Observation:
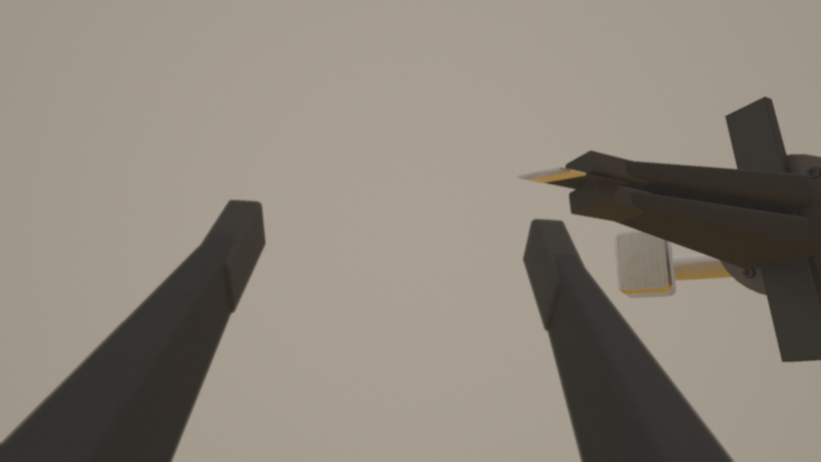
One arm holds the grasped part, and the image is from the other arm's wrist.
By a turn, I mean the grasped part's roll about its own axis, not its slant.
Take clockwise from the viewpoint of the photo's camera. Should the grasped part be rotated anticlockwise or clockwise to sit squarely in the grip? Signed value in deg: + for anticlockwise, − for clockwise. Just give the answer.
14
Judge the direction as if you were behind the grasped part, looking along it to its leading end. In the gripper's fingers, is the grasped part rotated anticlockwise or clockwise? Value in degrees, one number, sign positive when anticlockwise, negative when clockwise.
14
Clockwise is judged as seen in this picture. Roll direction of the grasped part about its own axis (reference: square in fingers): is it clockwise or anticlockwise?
Clockwise
